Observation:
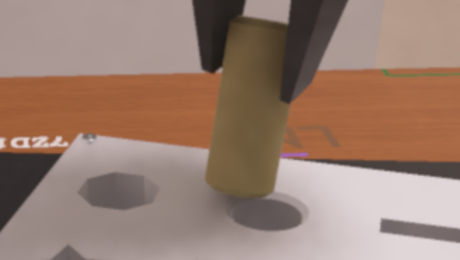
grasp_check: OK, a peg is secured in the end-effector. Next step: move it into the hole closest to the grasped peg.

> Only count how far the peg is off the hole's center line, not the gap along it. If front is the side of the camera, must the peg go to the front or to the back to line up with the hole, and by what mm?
To the front, 4.7 mm.
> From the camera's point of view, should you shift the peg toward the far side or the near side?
The near side
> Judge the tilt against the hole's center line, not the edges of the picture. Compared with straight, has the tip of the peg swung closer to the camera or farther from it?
closer
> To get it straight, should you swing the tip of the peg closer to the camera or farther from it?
farther
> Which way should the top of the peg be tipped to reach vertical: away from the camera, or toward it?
toward
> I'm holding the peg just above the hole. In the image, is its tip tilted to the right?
No
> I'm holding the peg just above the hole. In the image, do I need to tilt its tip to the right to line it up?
Yes
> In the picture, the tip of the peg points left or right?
left
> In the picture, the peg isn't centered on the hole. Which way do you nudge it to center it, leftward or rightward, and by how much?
Rightward, 10.0 mm
